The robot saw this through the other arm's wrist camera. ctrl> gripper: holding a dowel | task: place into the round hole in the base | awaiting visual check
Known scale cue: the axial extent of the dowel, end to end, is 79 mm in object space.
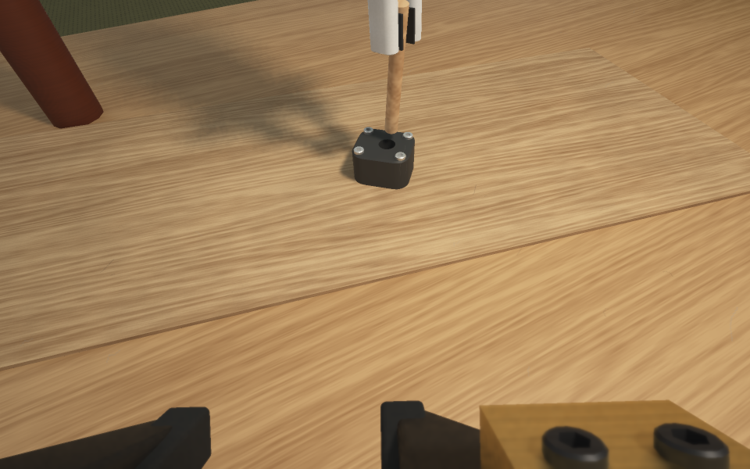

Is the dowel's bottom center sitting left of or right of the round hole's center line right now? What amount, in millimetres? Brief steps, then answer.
Bottom at [391, 129], round hole at [387, 144]
Gap along the axis ≈ 7.4 mm
Pushed straight in, it lands at [391, 139]
Its miss has a component of 4.2 px right
Scale that way ≈ 1.51 px/mm
Offset = 4.2 / 1.51 = 2.8 mm
Answer: 2.8 mm right
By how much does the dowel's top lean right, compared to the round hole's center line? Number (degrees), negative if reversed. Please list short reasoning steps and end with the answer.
Bottom at [391, 129]
50 mm back along its center line: [396, 58]
If it were straight, that would be at [390, 52]
The difference has a component of 5.5 px right
At about 1.8 px/mm, that's 5.5 / 1.8 = 3.1 mm
Its top leans asin(3.1 / 50) = 4° that way, so its bottom points left
Answer: +4
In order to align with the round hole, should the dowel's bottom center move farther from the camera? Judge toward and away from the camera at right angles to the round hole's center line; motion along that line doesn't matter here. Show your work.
Bottom at [391, 129], round hole at [387, 144]
Gap along the axis ≈ 7.4 mm
Pushed straight in, it lands at [391, 139]
Its miss has a component of 5.1 px farther from the camera
Scale that way ≈ 0.88 px/mm
Offset = 5.1 / 0.88 = 5.8 mm
Answer: no
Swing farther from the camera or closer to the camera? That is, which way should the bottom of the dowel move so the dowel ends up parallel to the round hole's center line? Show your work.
Bottom at [391, 129]
50 mm back along its center line: [396, 58]
If it were straight, that would be at [390, 52]
The difference has a component of 5.0 px closer to the camera
At about 0.79 px/mm, that's 5.0 / 0.79 = 6.3 mm
Its top leans asin(6.3 / 50) = 7° that way, so its bottom points farther from the camera
Answer: closer
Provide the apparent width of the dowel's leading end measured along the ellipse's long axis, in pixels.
13
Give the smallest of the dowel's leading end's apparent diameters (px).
9
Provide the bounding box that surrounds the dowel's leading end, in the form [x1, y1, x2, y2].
[384, 125, 397, 133]
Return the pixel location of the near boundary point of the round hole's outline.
[387, 149]
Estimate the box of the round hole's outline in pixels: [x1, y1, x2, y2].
[378, 139, 395, 149]
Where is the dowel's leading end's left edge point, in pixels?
[384, 129]
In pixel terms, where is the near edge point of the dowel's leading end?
[391, 133]
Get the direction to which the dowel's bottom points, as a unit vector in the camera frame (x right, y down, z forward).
[-0.03, 0.58, 0.82]
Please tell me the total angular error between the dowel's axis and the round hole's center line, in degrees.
8
